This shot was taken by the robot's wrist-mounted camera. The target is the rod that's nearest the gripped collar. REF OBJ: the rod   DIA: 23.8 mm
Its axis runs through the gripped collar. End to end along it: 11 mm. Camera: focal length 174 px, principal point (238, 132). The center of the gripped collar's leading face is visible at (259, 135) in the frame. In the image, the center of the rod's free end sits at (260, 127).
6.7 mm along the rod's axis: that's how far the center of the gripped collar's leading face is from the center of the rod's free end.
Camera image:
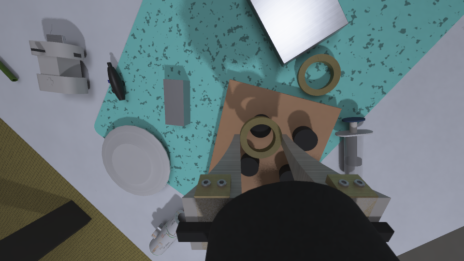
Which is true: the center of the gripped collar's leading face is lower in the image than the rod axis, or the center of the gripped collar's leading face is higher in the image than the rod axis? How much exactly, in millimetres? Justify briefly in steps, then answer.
Leading end at (259, 135), rod at (260, 127)
Gap along the axis ≈ 6.7 mm
Pushed straight on, it lands at (259, 134)
Its miss has a component of 6.9 px down in the image
Scale that way ≈ 0.9 px/mm
Offset = 6.9 / 0.9 = 7.7 mm
Final answer: Lower, 7.7 mm
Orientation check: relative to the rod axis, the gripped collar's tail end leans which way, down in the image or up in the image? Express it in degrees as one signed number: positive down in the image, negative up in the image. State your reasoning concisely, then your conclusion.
Leading end at (259, 135)
10 mm back along its center line: (261, 138)
If it were straight, that would be at (259, 138)
The difference has a component of 0.4 px up in the image
At about 0.96 px/mm, that's 0.4 / 0.96 = 0.4 mm
Its tail end leans asin(0.4 / 10) = 2° that way, so its leading end points down in the image
Final answer: -2
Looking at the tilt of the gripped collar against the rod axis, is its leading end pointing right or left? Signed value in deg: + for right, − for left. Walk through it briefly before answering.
Leading end at (259, 135)
10 mm back along its center line: (261, 138)
If it were straight, that would be at (259, 138)
The difference has a component of 2.0 px right
At about 1.01 px/mm, that's 2.0 / 1.01 = 2.0 mm
Its tail end leans asin(2.0 / 10) = 12° that way, so its leading end points left
Final answer: -12
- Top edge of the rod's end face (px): (260, 116)
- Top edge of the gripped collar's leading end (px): (260, 116)
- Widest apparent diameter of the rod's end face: 22 px
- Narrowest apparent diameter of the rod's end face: 21 px
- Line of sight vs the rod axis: 13°
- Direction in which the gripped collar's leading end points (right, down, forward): [-0.03, -0.21, 0.98]
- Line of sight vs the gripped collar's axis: 16°
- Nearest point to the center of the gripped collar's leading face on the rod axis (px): (260, 128)
